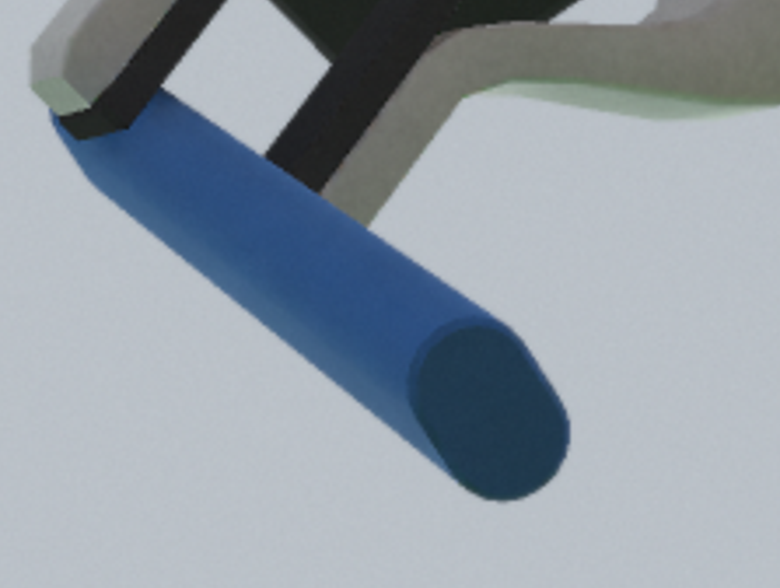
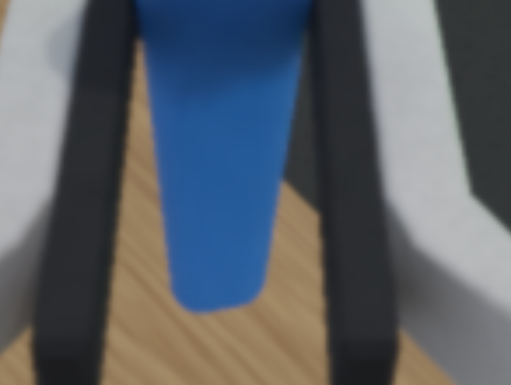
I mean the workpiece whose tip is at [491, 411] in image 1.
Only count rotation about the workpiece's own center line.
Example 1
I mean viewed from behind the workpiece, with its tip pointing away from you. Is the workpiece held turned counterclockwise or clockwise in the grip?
Counterclockwise

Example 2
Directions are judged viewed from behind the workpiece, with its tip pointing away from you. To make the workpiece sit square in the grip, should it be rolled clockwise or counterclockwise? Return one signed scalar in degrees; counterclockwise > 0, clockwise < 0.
-11

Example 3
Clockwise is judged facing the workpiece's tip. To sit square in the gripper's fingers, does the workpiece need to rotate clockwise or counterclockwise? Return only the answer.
Counterclockwise
